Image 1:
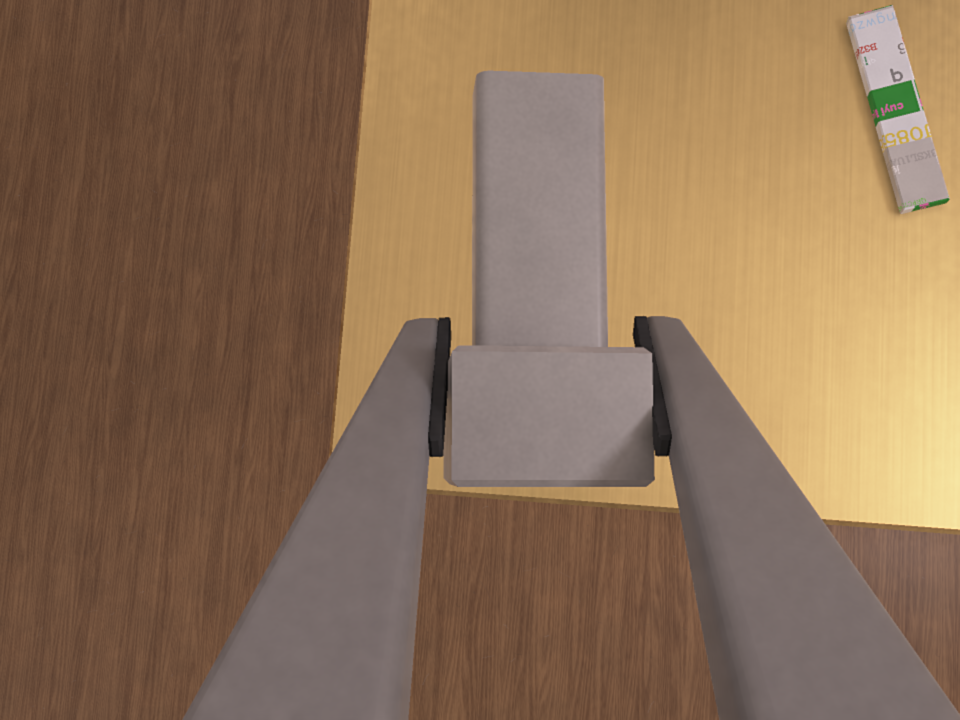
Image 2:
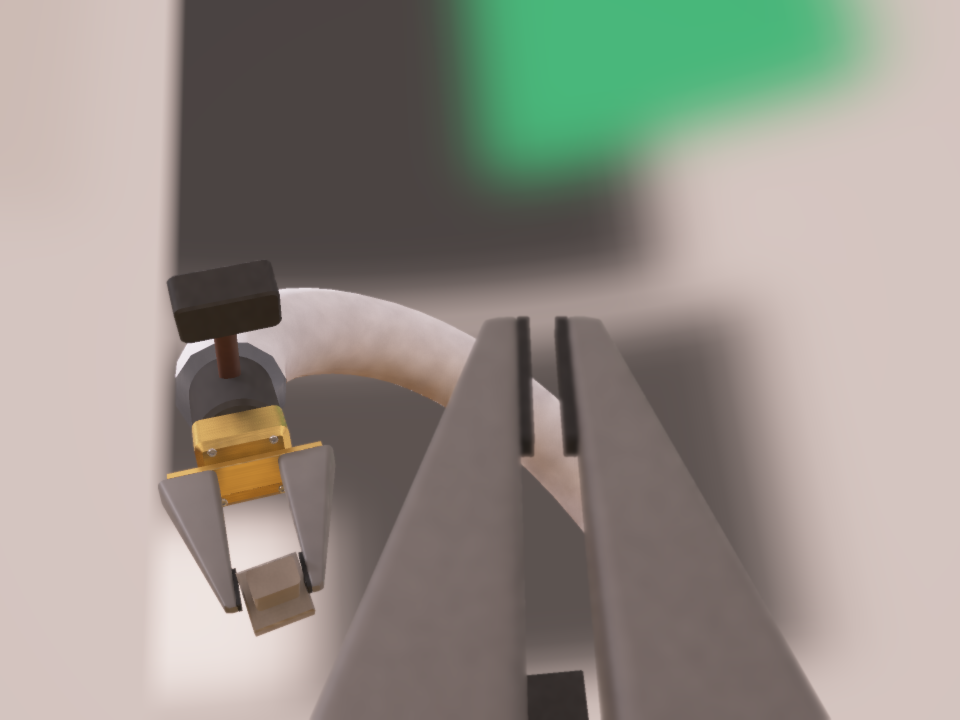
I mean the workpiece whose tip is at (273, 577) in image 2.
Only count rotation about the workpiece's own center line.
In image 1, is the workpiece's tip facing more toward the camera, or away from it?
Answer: away
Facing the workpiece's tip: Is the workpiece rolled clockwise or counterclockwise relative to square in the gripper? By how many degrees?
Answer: 6° counterclockwise
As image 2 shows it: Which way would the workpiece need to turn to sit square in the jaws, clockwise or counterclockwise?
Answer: clockwise
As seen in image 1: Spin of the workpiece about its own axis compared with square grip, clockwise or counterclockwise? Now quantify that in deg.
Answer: 6° clockwise
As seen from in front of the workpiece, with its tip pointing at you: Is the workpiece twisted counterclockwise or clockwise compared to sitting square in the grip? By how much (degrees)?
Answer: 6° counterclockwise
